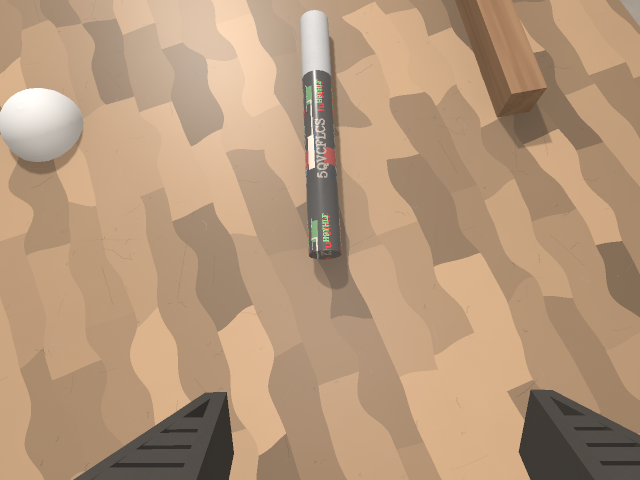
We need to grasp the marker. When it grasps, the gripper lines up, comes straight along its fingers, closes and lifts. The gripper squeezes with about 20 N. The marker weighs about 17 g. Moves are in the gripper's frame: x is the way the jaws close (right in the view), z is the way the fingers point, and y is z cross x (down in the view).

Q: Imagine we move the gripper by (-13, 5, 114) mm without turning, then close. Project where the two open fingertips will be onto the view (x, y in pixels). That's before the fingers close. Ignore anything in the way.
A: (251, 245) and (393, 243)

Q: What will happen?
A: The fingers miss it, and close on air.
